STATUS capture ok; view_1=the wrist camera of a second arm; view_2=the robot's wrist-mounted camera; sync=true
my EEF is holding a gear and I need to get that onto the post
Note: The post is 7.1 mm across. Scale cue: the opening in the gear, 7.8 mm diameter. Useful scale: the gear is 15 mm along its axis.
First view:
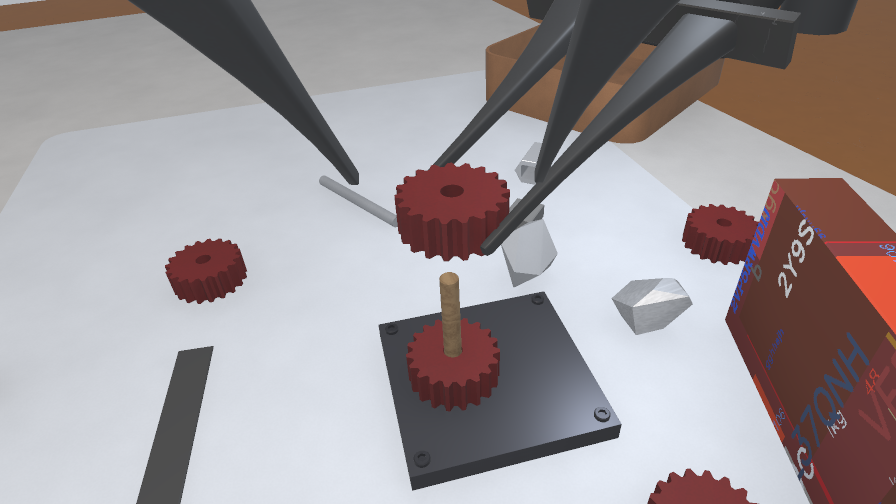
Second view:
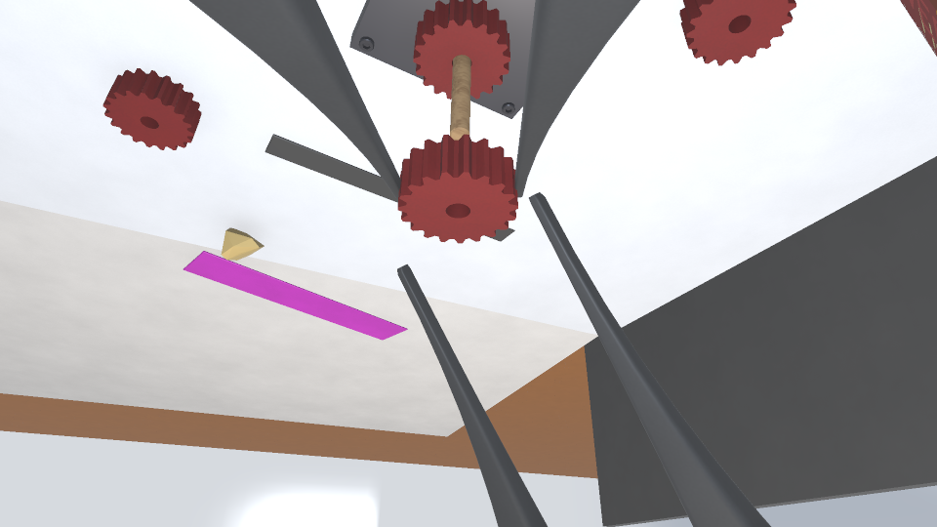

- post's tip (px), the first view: [448, 277]
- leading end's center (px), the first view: [453, 227]
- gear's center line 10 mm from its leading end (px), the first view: [452, 202]
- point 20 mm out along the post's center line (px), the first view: [446, 232]
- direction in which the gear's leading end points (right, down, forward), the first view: [0.03, 0.79, 0.61]
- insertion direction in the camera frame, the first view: [0.03, 0.79, 0.61]
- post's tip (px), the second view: [459, 135]
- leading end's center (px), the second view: [458, 175]
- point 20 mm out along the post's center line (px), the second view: [458, 180]
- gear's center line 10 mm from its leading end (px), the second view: [458, 199]
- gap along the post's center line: 20.5 mm
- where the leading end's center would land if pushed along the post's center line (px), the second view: [459, 129]
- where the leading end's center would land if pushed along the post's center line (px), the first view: [455, 273]
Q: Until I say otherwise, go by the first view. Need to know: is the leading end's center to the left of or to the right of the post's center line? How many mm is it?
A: 2.5 mm right
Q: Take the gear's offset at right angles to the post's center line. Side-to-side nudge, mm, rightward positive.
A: -2.5 mm
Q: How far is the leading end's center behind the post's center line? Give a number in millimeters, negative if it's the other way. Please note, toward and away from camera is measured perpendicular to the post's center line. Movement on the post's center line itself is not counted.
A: 2.1
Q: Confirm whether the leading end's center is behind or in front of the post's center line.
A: behind
